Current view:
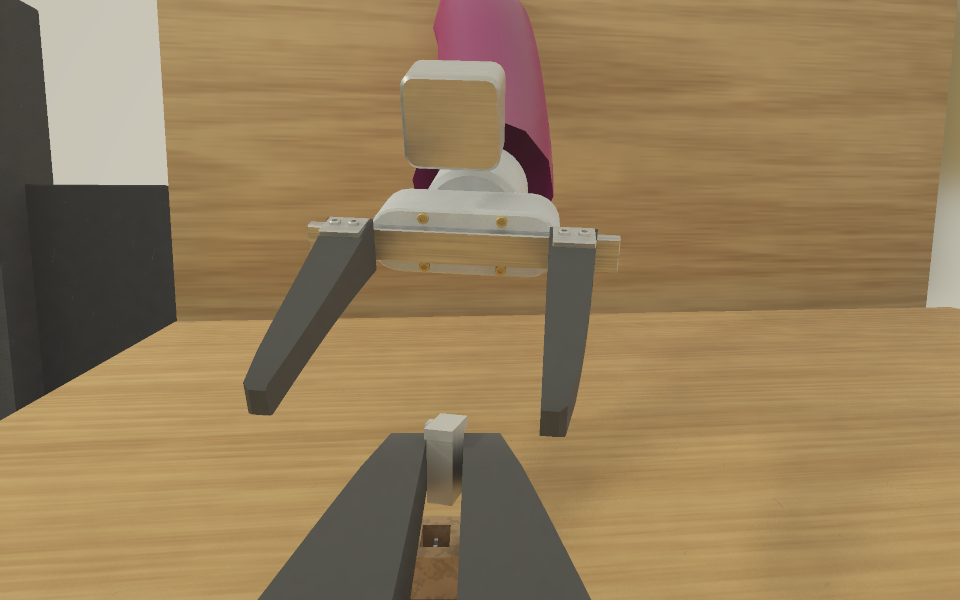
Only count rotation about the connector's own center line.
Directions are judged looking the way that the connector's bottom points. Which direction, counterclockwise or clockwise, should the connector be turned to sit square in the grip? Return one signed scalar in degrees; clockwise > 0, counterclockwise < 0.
-16

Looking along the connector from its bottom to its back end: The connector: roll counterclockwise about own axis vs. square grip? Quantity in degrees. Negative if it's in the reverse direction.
16

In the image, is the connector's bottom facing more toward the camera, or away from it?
Away
